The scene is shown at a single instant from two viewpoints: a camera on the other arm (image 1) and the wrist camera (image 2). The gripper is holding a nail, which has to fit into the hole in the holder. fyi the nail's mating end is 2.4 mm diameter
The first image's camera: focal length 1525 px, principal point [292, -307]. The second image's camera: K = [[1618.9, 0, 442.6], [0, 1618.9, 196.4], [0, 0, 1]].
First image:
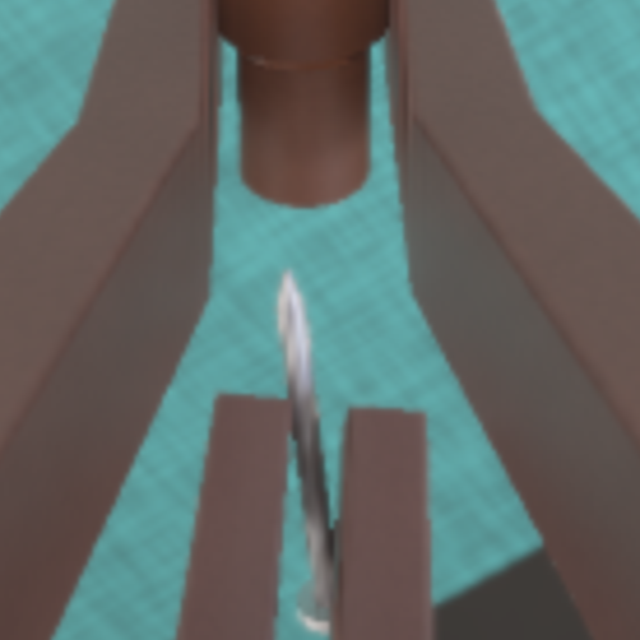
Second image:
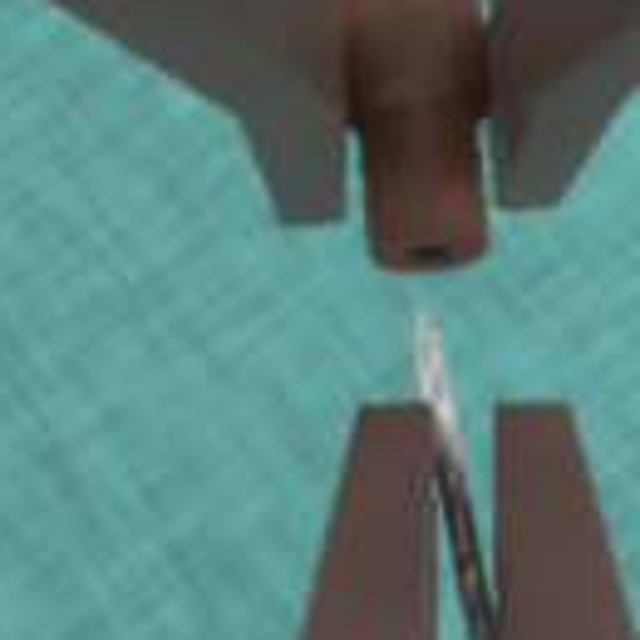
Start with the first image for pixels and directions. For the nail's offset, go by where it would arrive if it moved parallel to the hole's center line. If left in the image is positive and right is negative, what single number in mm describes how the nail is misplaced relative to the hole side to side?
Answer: +2 mm
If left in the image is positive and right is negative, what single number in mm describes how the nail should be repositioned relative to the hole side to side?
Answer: -2 mm
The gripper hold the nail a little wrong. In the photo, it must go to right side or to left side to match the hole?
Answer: Right side
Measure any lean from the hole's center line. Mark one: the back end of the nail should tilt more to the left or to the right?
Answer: left
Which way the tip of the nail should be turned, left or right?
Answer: It should be turned to the right.
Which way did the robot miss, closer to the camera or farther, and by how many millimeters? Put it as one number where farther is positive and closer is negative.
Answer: -4 mm
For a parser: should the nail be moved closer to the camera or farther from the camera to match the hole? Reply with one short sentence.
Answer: It should be moved farther from the camera.
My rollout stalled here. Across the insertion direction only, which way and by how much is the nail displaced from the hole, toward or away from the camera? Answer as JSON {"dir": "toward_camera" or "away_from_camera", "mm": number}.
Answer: {"dir": "toward_camera", "mm": 4}
